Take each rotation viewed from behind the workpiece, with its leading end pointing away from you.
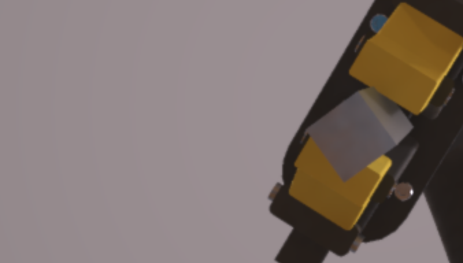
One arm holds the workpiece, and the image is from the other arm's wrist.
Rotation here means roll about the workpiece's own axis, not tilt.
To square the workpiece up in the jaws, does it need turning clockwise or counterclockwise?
Clockwise

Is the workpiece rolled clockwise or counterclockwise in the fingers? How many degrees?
Counterclockwise, 23°
